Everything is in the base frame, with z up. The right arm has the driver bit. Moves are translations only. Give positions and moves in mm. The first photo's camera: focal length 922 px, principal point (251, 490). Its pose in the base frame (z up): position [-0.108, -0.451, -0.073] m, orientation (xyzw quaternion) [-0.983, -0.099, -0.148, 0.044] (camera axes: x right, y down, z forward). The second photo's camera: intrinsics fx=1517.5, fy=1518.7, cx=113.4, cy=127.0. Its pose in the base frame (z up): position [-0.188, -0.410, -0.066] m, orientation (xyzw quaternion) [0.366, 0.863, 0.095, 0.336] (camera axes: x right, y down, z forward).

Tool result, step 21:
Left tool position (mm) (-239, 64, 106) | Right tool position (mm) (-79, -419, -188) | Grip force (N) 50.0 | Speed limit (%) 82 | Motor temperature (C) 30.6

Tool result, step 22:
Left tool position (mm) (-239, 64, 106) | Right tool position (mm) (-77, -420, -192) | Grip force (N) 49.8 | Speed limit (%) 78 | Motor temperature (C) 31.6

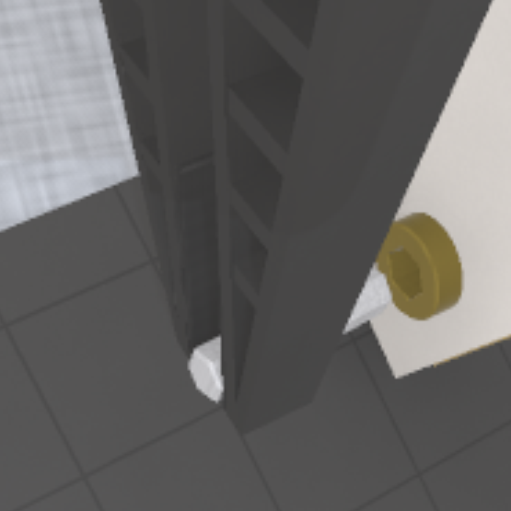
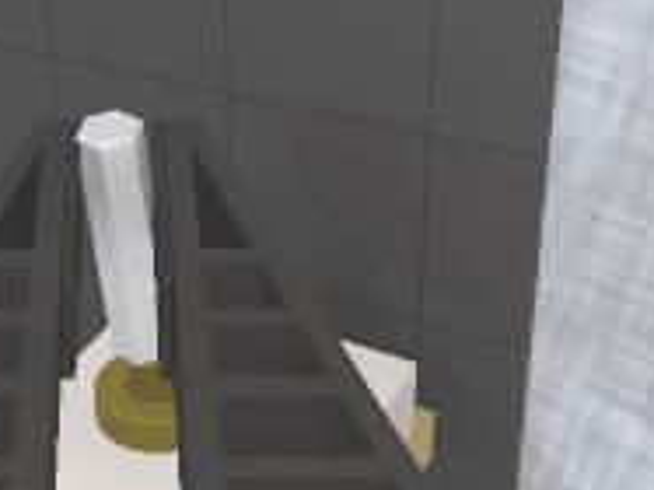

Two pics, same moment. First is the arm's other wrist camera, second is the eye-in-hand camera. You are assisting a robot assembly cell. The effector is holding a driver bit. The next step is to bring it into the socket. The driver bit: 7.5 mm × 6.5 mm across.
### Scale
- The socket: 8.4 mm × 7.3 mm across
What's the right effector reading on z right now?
-192
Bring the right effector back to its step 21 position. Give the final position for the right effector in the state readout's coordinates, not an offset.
(-79, -419, -188)
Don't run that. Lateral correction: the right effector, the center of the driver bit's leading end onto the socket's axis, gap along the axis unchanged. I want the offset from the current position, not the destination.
(0, 0, -2)
